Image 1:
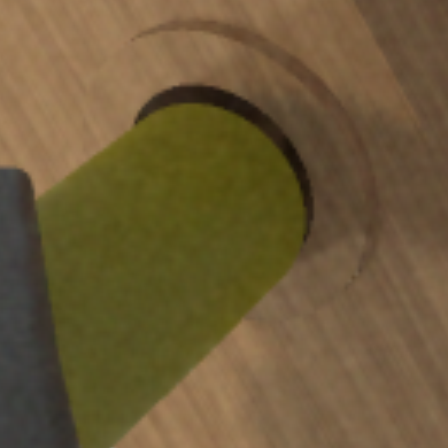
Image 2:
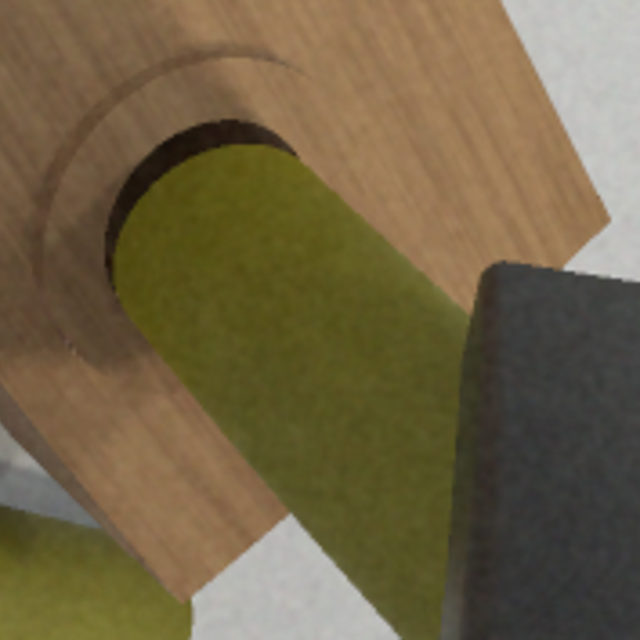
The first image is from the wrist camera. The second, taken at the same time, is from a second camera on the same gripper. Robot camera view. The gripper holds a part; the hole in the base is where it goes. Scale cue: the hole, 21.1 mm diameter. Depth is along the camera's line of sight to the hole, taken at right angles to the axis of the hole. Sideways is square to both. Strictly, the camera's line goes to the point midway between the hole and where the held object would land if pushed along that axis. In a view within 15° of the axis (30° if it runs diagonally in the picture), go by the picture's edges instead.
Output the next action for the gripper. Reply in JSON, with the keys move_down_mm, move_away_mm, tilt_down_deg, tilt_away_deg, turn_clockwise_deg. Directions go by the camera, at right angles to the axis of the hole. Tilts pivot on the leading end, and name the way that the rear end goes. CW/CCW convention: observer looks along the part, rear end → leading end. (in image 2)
{"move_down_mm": -0.6, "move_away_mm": 0.9, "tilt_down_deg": -8, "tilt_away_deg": -1, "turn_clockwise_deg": 0}
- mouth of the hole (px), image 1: (218, 180)
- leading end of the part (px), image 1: (207, 203)
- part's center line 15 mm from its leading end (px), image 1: (132, 268)
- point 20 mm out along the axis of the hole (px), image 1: (105, 285)
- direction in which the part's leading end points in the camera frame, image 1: [0.58, -0.26, 0.77]
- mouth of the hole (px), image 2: (211, 230)
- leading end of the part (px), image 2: (223, 247)
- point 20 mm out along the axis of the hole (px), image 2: (340, 318)
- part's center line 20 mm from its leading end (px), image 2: (338, 369)
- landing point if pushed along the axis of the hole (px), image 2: (201, 231)
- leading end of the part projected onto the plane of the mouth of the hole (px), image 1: (228, 184)
